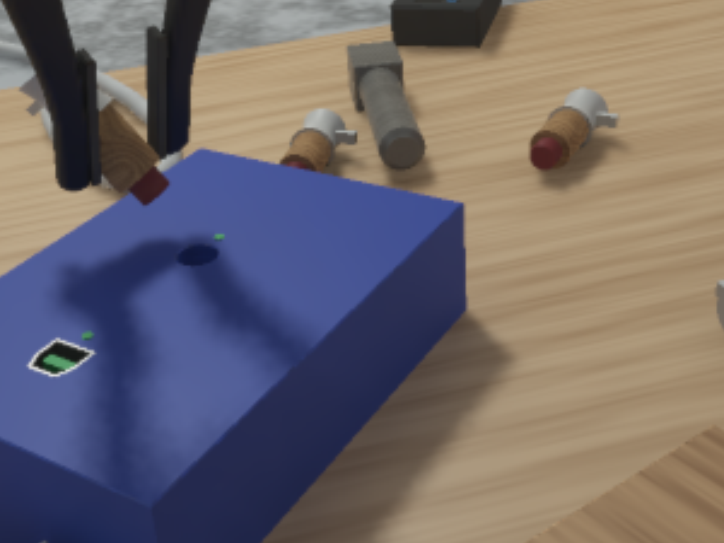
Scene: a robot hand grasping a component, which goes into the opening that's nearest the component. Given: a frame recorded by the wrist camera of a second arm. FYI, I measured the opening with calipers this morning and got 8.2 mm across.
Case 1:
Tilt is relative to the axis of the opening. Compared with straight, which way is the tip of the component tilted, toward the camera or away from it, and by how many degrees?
Toward the camera, 16°
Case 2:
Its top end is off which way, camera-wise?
Away from the camera.
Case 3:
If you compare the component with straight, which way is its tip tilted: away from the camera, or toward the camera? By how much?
Toward the camera, 16 degrees
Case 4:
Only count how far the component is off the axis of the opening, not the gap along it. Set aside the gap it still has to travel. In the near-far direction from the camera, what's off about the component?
It's too far from the camera.
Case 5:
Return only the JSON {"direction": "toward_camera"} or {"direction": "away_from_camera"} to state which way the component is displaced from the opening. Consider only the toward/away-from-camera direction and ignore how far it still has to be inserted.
{"direction": "away_from_camera"}
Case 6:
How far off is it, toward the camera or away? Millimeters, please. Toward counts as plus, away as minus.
-11.3 mm
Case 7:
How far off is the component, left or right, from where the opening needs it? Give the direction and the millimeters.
6.1 mm left
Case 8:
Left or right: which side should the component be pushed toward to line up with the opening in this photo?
right
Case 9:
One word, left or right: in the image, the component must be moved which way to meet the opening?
right
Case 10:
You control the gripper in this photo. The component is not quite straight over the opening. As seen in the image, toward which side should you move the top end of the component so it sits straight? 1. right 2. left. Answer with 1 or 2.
1
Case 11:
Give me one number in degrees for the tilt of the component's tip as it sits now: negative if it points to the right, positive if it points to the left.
-33°
